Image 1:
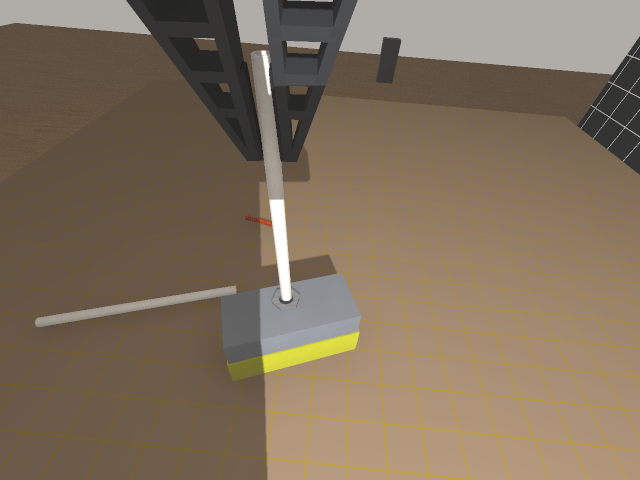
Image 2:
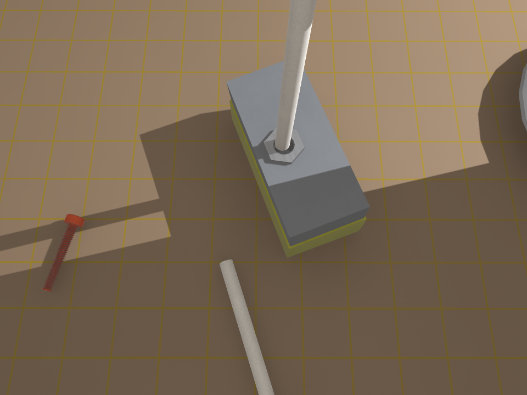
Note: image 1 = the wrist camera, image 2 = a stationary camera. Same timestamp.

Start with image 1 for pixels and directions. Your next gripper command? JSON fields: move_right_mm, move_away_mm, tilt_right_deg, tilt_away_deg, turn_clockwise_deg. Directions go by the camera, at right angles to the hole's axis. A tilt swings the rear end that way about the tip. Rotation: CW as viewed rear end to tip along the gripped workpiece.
{"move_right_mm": -0.4, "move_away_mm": -0.6, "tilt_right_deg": 1, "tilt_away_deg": 5, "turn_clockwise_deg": 0}
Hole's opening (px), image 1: (286, 298)
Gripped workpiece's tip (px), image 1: (286, 296)
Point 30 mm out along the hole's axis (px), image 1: (284, 266)
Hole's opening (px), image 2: (283, 144)
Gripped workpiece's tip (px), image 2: (282, 143)
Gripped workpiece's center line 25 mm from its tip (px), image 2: (286, 117)
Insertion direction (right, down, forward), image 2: [0.07, 0.31, 0.95]
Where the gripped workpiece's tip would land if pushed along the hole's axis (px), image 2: (282, 144)
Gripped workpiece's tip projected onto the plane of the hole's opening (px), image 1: (286, 297)
